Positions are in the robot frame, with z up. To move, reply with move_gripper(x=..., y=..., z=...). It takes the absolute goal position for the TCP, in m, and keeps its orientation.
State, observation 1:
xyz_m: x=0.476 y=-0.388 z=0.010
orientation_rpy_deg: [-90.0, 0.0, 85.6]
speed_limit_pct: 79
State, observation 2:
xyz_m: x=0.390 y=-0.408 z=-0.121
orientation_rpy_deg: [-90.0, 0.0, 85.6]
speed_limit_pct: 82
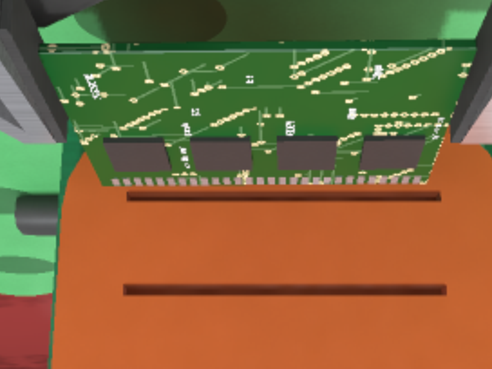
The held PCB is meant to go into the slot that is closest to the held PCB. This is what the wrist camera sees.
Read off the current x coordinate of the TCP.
0.390

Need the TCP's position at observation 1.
x=0.476 y=-0.388 z=0.010
